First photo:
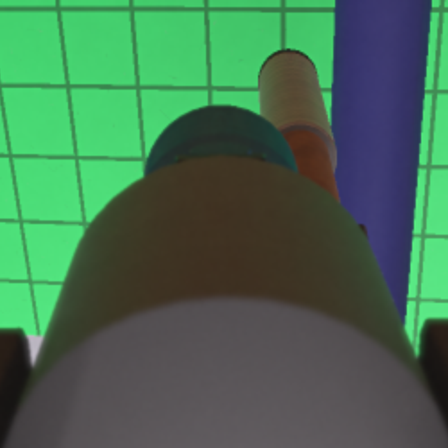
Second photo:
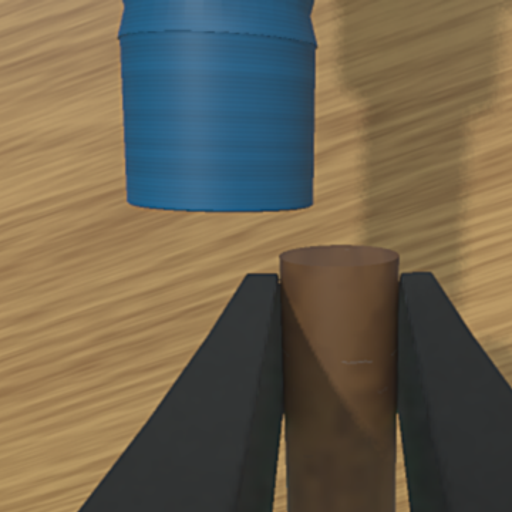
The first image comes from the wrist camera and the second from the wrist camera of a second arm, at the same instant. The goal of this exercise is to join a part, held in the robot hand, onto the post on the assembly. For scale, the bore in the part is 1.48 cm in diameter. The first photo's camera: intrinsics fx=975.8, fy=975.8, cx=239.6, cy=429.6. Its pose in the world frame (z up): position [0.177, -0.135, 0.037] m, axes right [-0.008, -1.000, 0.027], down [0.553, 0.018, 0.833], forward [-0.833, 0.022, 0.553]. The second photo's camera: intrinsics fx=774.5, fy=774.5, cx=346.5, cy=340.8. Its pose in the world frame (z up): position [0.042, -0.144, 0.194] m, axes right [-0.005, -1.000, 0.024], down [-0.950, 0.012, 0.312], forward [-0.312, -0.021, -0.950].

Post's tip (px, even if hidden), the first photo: [315, 272]
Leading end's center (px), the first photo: [221, 183]
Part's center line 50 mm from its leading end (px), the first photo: [224, 307]
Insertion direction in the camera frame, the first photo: [0.01, -0.53, 0.85]
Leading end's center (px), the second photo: [221, 204]
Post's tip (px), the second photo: [339, 254]
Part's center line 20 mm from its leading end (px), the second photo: [219, 43]
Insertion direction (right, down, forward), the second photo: [0.01, 0.96, 0.29]
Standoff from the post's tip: 3.8 mm
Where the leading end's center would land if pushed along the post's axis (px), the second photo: [223, 232]
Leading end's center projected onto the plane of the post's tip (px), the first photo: [221, 176]
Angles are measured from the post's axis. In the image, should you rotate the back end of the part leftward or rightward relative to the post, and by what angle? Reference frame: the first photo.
Leftward, 2°
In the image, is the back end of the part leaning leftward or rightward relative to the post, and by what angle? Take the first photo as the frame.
Rightward, 2°
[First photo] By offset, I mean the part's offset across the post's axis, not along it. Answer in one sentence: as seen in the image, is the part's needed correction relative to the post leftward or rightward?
Its needed correction is rightward.
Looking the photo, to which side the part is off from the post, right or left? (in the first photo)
Left
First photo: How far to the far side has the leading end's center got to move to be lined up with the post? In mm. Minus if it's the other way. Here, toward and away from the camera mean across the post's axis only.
+17.6
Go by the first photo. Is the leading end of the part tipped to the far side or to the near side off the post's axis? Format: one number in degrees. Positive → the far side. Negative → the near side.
+2
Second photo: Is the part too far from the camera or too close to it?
Too far from the camera, by 18.1 mm.
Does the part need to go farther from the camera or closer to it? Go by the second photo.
Closer to the camera, by 18.1 mm.
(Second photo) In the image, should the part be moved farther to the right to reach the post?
Yes
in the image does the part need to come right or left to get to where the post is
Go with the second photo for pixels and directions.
right
